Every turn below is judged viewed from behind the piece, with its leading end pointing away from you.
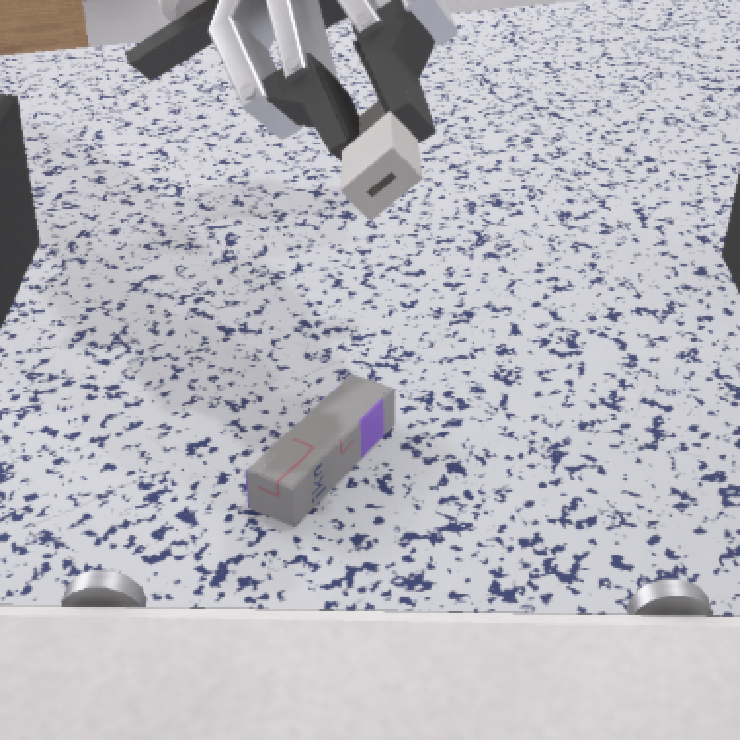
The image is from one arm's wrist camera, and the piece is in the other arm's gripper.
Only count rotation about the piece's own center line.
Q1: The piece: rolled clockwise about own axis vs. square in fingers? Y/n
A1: yes
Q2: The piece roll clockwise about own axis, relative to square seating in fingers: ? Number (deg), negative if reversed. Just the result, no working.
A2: 10
